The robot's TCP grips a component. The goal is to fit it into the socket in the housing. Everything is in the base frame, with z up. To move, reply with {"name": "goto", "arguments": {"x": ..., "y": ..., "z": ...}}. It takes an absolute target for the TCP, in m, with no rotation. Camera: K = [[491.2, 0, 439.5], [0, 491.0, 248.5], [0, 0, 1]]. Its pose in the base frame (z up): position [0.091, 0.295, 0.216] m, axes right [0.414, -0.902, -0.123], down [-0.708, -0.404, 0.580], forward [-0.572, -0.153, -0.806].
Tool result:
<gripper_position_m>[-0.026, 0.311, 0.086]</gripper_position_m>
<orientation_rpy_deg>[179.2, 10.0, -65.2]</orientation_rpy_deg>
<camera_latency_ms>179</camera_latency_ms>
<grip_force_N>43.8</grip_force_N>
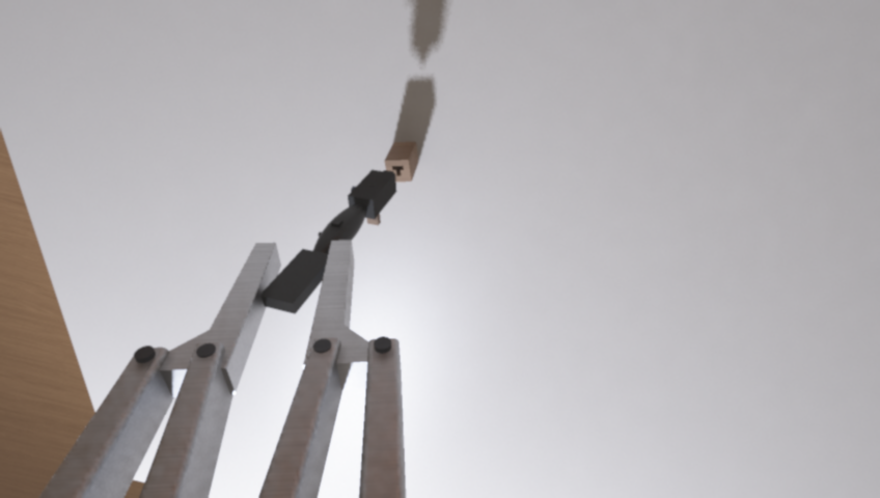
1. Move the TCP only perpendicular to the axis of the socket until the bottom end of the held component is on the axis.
{"name": "goto", "arguments": {"x": -0.026, "y": 0.308, "z": 0.086}}

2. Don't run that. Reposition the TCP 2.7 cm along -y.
{"name": "goto", "arguments": {"x": -0.026, "y": 0.284, "z": 0.086}}
